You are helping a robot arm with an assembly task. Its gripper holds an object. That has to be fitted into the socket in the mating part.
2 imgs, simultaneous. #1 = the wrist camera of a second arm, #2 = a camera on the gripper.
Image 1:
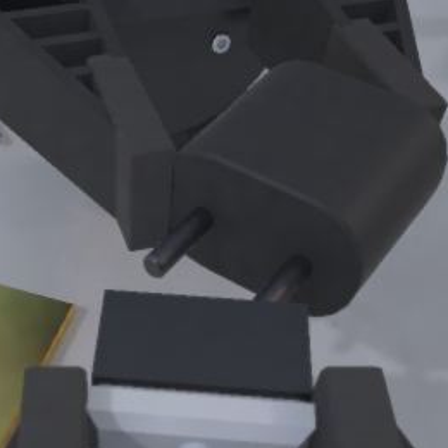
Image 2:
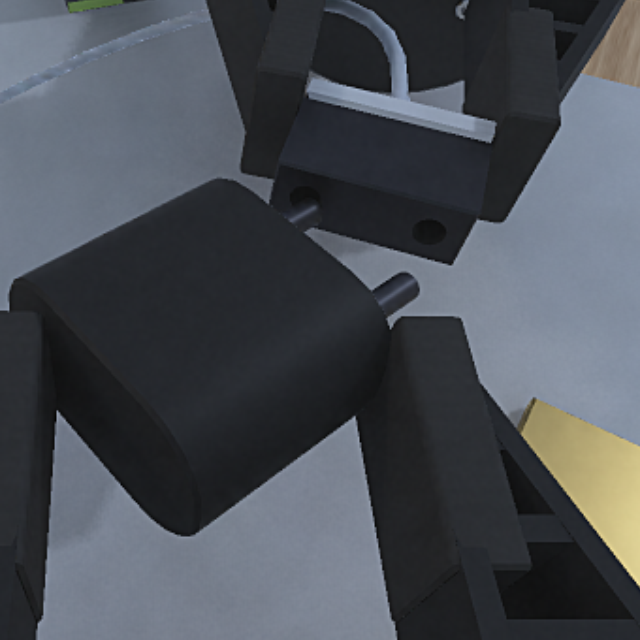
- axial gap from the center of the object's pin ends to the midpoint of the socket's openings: 0.59 cm

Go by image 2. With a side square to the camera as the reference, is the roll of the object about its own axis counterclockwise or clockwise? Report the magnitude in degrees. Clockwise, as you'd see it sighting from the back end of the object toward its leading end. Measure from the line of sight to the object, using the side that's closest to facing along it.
counterclockwise, 29 deg

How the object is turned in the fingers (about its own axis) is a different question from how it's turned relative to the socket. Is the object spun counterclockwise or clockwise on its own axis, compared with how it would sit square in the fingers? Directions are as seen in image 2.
clockwise
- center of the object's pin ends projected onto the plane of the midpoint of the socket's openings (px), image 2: (367, 219)
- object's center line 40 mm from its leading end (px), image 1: (321, 164)
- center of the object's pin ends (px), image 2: (359, 245)

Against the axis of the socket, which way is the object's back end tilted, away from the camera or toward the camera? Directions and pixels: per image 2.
toward

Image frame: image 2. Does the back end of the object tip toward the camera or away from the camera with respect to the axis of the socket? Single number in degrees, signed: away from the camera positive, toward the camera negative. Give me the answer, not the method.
-4

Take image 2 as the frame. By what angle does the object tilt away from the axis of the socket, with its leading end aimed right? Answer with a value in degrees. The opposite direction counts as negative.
31

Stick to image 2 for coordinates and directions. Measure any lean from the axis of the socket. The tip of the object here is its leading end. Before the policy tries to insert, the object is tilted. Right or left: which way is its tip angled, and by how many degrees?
Right, 31 degrees
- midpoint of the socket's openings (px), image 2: (366, 215)
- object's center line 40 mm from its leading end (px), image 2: (148, 376)
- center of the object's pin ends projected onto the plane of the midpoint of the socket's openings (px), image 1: (198, 322)
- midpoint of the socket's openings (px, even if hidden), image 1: (201, 319)
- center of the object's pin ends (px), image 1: (200, 294)

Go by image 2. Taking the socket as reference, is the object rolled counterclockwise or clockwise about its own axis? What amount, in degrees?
0 deg
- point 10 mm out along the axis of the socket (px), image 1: (203, 273)

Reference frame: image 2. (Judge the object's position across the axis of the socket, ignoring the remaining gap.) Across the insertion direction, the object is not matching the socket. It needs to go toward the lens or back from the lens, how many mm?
Toward the lens, 0.7 mm.

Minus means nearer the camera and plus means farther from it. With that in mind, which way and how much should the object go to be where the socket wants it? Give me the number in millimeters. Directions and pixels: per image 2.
-0.7 mm
